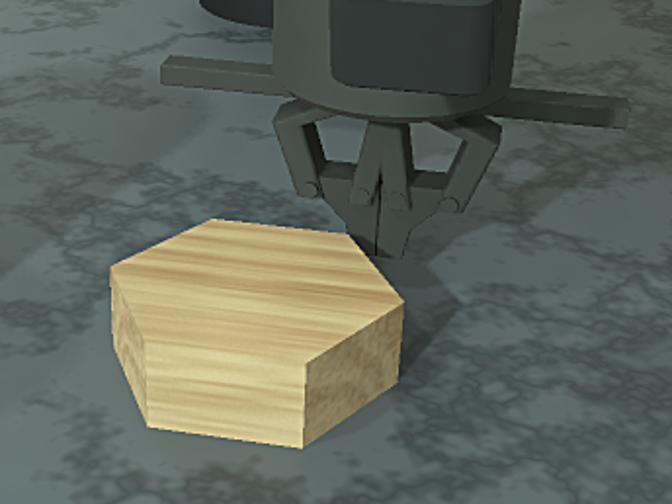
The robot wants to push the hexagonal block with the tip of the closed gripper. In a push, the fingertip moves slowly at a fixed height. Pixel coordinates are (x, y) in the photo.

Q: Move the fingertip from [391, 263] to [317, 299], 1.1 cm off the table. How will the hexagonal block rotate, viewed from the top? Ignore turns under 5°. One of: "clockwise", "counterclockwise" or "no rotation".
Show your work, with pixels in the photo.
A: In the photo, it goes mostly left.
The center of mass is at [253, 324]. Projected to the push's height, it's at [253, 329].
The push's line passes through the center of mass.
Pushing left, through the center of mass, slides it with almost no turn.
Answer: no rotation
